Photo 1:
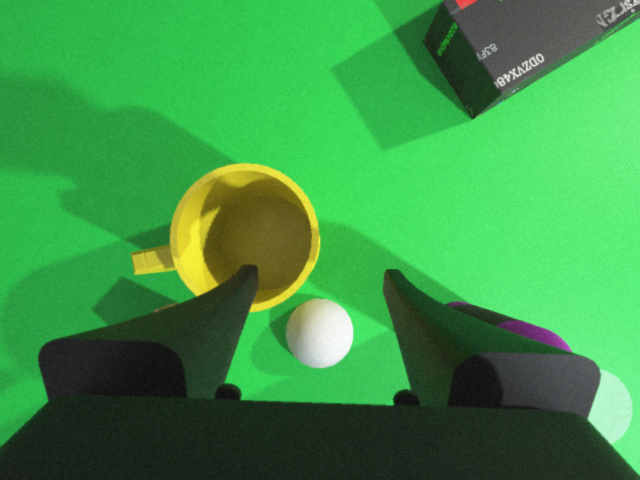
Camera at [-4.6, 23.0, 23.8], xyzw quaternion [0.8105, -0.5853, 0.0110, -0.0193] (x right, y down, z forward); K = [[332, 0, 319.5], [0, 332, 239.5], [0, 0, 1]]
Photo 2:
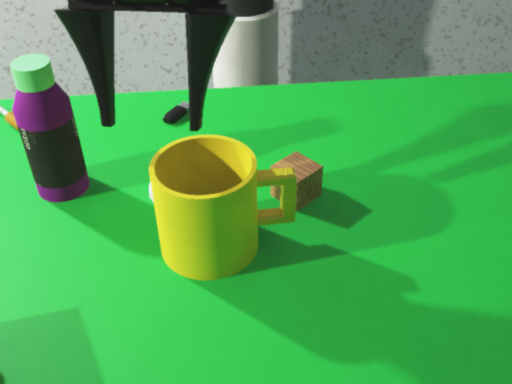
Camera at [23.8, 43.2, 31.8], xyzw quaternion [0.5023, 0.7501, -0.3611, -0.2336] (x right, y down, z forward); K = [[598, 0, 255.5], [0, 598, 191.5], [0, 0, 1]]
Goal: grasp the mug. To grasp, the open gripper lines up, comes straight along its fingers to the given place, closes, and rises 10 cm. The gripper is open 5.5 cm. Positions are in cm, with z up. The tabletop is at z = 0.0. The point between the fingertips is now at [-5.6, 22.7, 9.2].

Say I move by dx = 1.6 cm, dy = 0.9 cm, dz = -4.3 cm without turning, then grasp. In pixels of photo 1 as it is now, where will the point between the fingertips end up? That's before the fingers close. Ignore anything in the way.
[315, 242]

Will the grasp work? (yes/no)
yes
